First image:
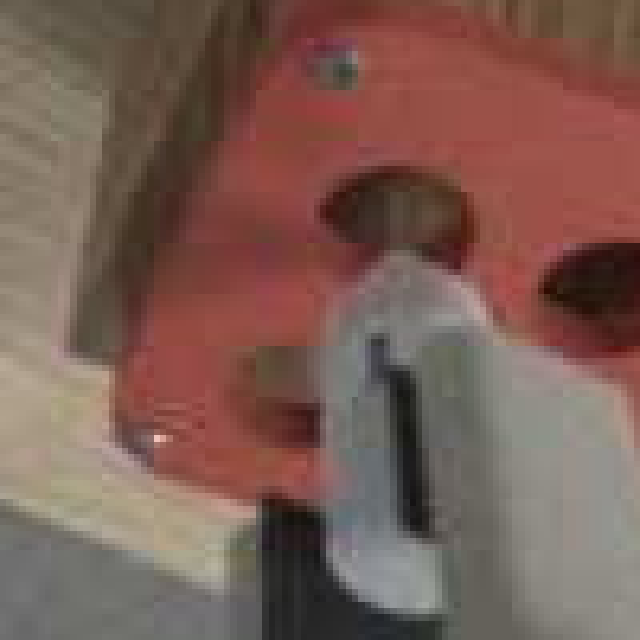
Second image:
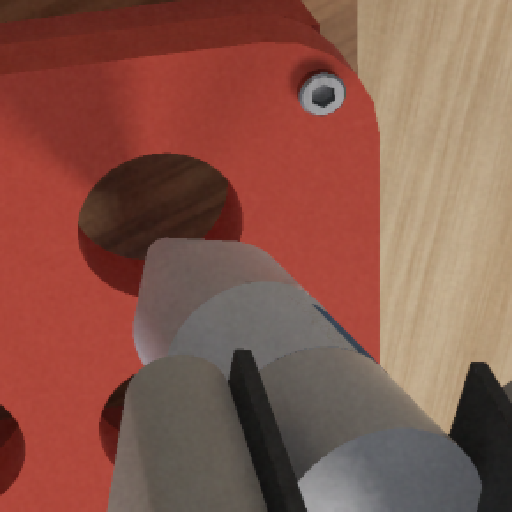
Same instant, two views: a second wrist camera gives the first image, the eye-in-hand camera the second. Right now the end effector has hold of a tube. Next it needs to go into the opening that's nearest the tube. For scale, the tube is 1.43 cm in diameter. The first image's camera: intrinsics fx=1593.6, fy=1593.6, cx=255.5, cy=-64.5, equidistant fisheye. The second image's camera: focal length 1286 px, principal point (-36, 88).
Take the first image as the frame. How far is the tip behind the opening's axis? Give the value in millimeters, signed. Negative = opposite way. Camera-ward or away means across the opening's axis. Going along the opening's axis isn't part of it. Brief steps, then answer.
The first image: tip at (399, 266), opening at (394, 233)
The second image: tip at (164, 255), opening at (160, 227)
Let g be the gap along the axis, d the offset away from the first image's camera, and s the offset to the right in the first image
s ≈ 0.2 mm
In the first image it looks 3.1 mm out along the axis: 0.62 g + 0.78 d = 3.1
In the second image it looks -0.4 mm across the axis (right is positive): -0.96 d + 0.29 s = -0.4
Solving: g = 4.4 mm, d = 0.5 mm
=> 0.5
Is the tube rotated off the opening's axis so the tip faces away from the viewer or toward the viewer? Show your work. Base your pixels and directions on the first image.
Tip at (399, 266)
10 mm back along its center line: (405, 319)
If it were straight, that would be at (404, 337)
The difference has a component of 16.6 px toward the viewer
At about 8.37 px/mm, that's 16.6 / 8.37 = 2.0 mm
Its back end leans asin(2.0 / 10) = 12° that way, so its tip points away from the viewer
=> Away
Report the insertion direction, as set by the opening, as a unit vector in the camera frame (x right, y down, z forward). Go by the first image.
[0.03, -0.46, 0.89]
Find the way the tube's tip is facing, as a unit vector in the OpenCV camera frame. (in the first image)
[0.03, -0.28, 0.96]
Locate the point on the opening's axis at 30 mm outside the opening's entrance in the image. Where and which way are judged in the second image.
(221, 424)
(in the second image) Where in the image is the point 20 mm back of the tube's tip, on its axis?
(247, 360)
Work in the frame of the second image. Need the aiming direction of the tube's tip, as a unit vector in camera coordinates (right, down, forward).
[-0.18, -0.29, 0.94]
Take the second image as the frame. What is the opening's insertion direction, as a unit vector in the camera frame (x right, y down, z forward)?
[-0.01, -0.40, 0.92]
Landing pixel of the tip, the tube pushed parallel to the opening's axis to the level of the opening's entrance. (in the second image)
(157, 231)
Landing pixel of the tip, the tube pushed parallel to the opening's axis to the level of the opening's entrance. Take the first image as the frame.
(397, 237)
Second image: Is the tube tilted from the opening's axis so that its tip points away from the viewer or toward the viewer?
Away
